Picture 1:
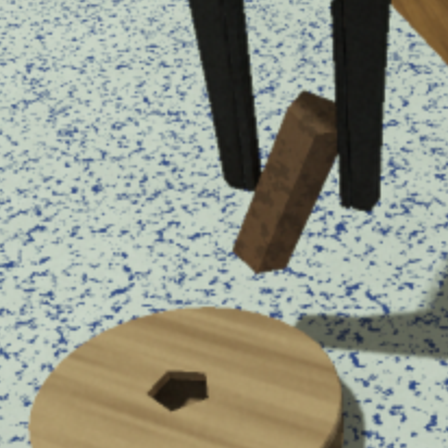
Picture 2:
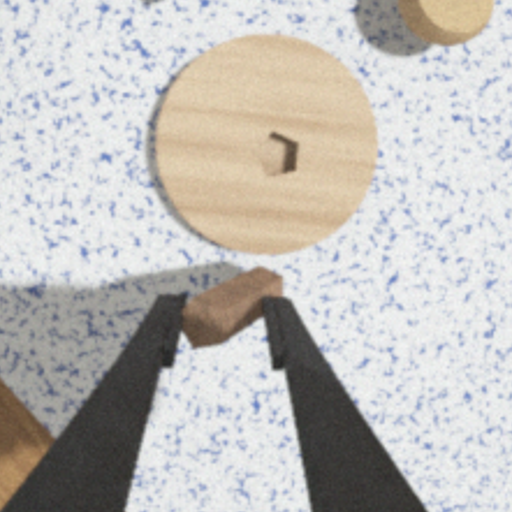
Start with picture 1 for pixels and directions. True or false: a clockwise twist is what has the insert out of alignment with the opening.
False
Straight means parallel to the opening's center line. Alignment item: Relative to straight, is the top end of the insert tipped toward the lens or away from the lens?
The top end is tipped 14.0° toward the lens.
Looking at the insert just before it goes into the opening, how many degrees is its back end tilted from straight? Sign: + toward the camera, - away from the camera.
+14.0°
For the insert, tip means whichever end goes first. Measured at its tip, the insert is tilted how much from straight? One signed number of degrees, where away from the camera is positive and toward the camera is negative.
+14.0°
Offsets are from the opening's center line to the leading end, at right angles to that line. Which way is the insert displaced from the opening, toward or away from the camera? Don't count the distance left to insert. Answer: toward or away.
away
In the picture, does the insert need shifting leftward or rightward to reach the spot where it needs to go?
It needs shifting leftward.
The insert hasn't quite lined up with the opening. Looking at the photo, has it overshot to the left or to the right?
It has overshot to the right.
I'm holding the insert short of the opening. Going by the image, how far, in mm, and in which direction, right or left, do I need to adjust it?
21.8 mm, left
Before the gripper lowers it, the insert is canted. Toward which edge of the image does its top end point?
Right
